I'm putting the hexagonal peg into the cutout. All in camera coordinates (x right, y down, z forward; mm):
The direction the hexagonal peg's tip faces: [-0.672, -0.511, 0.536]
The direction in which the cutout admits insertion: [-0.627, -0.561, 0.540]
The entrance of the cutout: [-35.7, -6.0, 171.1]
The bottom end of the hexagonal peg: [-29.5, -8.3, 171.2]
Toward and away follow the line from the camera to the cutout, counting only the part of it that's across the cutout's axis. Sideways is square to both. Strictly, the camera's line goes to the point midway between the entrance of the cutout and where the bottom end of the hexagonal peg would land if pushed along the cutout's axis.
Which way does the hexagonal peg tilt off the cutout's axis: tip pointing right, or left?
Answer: Left

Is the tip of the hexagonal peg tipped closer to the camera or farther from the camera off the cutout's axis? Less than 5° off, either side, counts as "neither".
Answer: neither

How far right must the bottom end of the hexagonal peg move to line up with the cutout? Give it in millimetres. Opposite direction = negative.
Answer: -6.1
